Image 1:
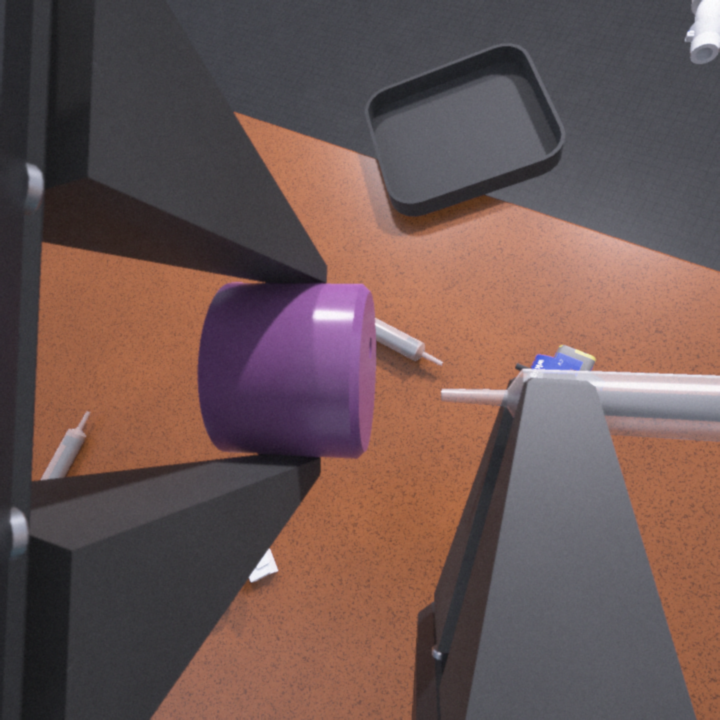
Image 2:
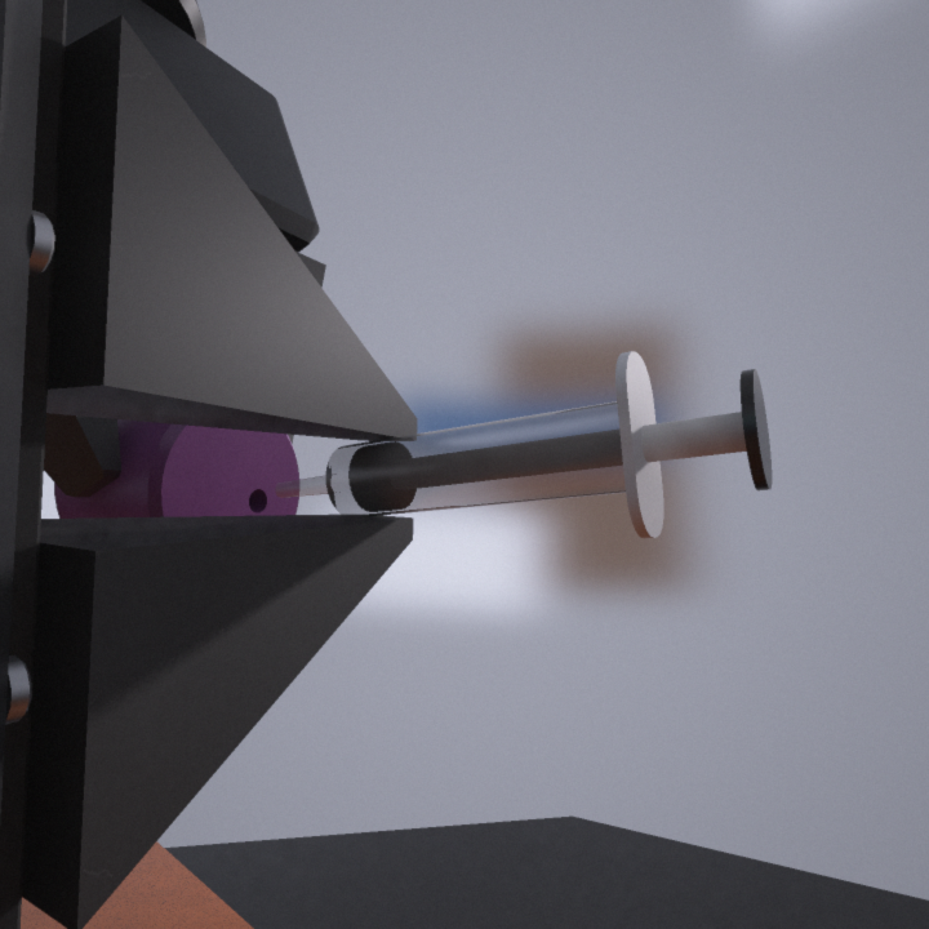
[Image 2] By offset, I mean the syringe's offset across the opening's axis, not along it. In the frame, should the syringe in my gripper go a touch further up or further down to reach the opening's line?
down

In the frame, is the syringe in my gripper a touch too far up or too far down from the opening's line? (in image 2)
up

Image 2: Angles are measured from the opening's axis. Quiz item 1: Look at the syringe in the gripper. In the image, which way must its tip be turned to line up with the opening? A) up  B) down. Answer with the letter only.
A

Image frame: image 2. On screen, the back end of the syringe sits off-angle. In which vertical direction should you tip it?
Down

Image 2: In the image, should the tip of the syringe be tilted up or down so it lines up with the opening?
up

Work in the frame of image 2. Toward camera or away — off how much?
10.4 mm toward the camera.

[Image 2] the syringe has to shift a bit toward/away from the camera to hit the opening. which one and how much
away, 10.4 mm
